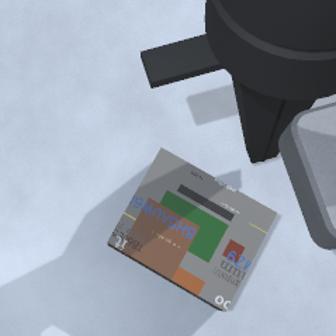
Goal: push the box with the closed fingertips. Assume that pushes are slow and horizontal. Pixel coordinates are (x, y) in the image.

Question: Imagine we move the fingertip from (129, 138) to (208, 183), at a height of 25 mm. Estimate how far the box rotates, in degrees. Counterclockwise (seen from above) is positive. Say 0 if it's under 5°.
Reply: -33
